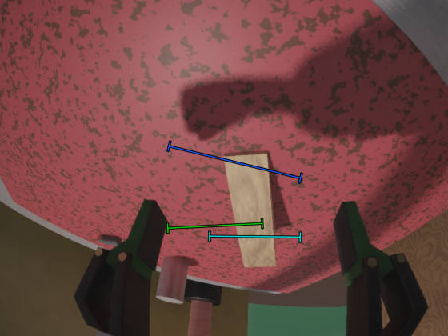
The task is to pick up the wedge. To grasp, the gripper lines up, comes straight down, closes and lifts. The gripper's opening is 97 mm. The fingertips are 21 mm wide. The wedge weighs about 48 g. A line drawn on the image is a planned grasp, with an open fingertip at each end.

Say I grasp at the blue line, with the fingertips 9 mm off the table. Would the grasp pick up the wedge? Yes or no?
No
